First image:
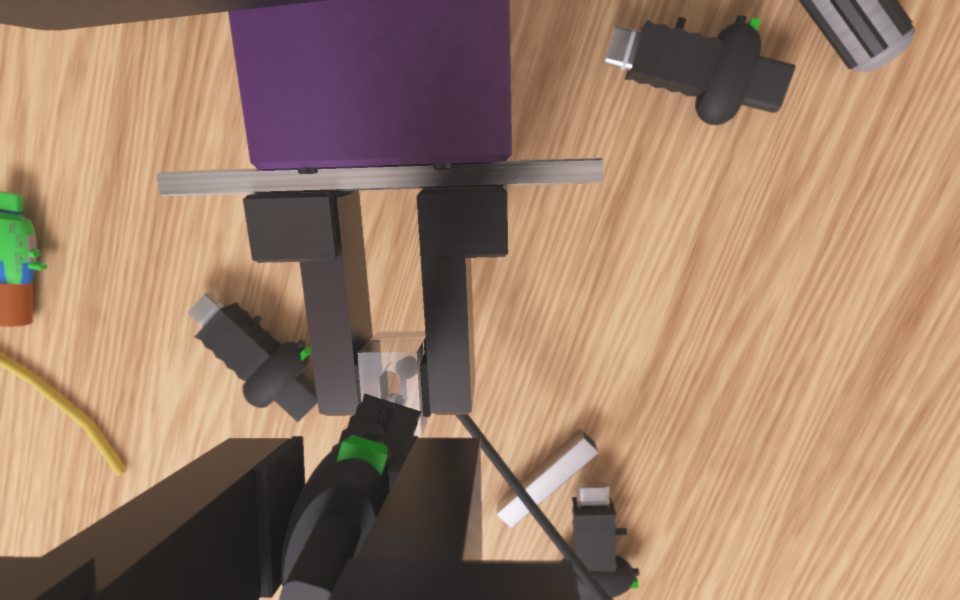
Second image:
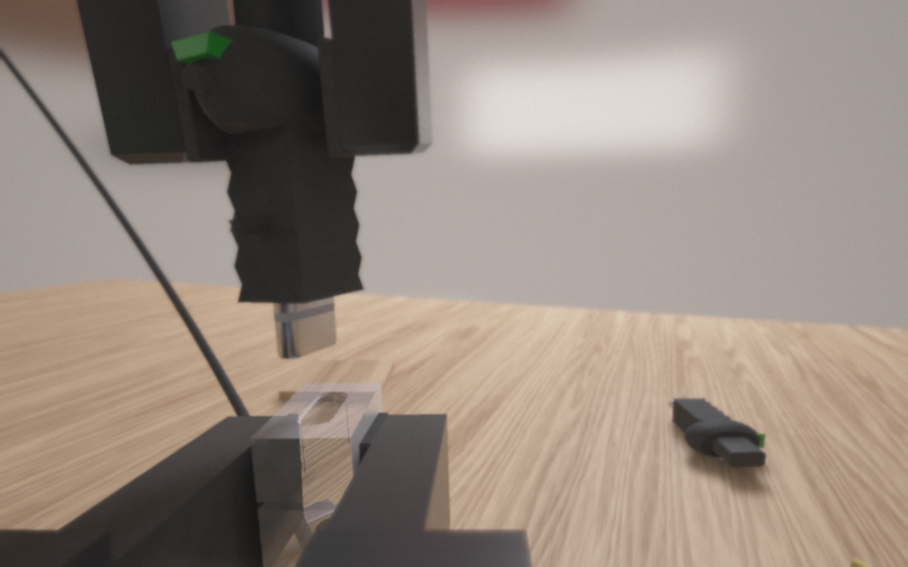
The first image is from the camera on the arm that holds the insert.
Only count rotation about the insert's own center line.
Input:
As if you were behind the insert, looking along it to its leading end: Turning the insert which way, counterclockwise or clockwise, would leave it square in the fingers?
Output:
counterclockwise
